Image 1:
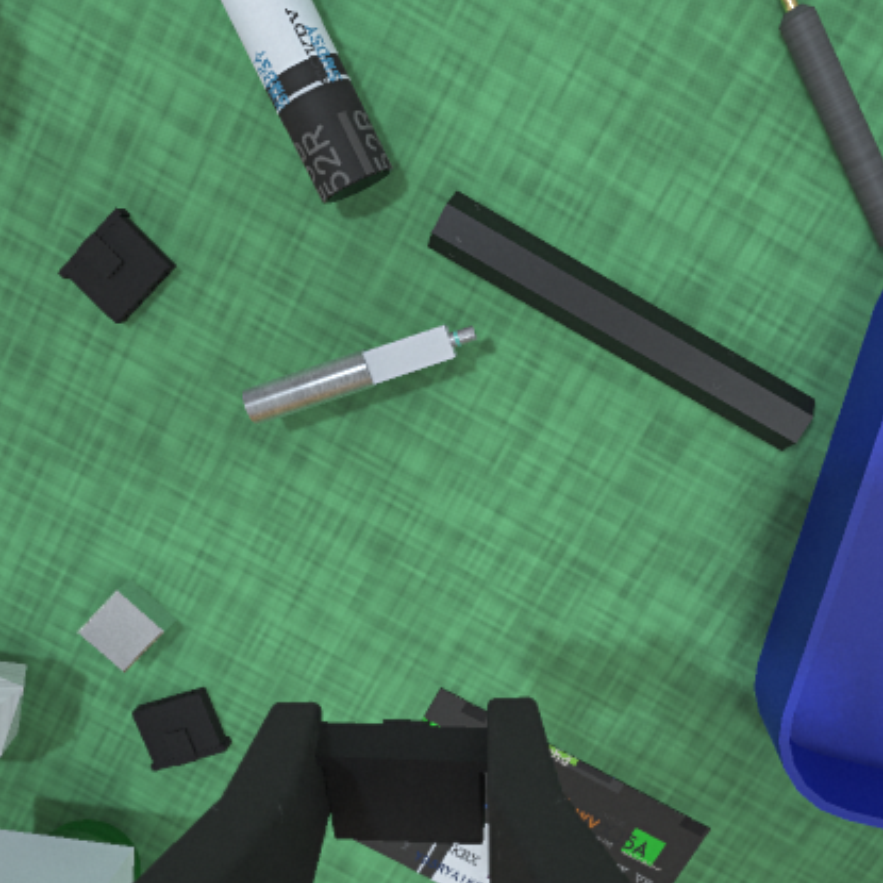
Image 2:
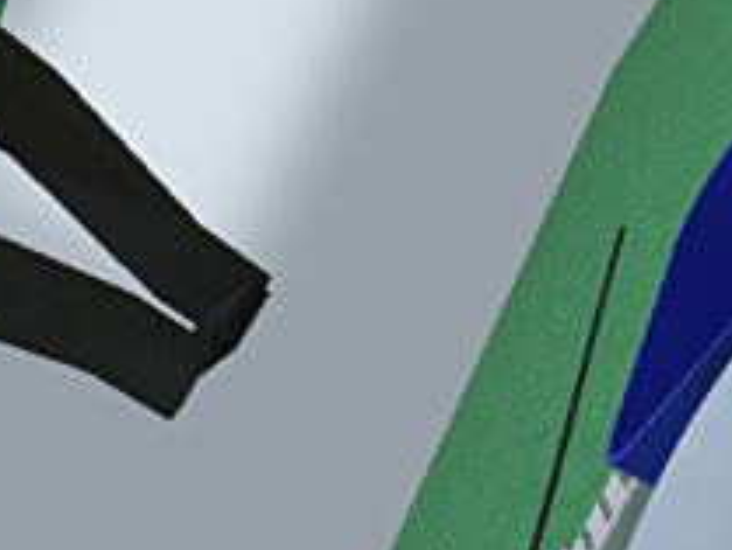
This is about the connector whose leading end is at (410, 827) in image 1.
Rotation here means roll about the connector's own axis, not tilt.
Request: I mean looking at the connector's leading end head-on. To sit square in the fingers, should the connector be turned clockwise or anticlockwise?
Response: Clockwise
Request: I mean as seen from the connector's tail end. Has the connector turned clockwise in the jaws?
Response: Yes
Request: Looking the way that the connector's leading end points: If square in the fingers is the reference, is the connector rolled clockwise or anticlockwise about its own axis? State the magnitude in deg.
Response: Clockwise, 4°
